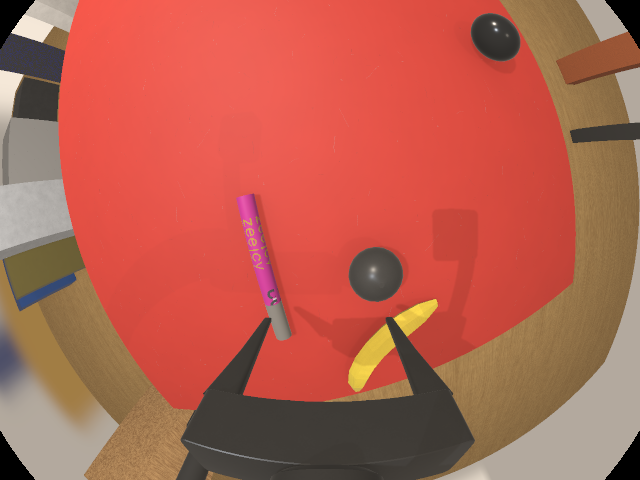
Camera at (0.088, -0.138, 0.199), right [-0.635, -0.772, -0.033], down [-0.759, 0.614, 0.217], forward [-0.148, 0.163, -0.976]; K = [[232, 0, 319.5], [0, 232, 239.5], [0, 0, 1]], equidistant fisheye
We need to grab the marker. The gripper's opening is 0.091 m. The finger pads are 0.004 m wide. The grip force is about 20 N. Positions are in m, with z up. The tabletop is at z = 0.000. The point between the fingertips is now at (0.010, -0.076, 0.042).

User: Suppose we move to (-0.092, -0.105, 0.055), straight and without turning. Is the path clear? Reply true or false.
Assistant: true
